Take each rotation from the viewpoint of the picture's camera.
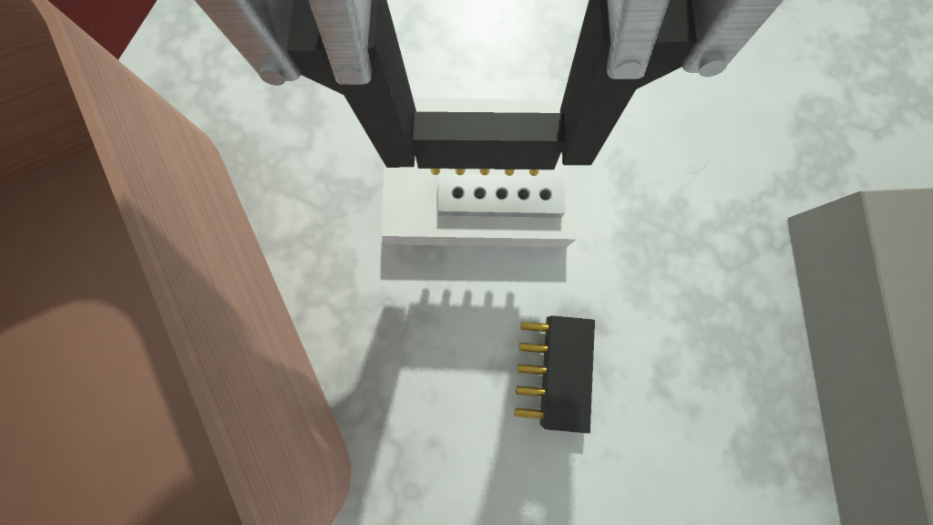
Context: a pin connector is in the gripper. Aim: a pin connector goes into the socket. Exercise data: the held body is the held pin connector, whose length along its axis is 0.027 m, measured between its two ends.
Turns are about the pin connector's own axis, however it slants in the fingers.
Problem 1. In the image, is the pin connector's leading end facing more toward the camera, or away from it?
Away
